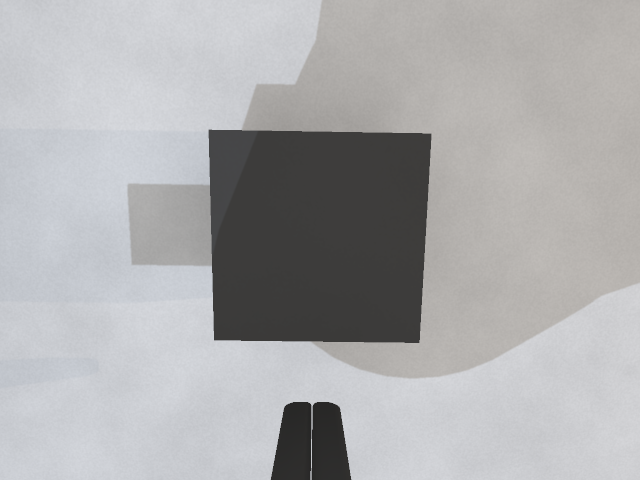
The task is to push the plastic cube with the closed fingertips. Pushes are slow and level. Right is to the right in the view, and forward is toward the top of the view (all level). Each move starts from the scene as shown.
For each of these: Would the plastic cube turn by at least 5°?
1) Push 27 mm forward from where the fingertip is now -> No
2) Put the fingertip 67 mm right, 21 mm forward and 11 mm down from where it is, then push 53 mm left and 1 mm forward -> Yes
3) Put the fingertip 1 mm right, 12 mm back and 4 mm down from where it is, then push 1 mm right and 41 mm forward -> No
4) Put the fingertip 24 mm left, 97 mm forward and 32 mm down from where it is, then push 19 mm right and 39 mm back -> No
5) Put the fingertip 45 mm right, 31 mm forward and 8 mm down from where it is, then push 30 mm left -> Yes
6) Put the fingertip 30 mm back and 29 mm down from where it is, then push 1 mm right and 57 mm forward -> No
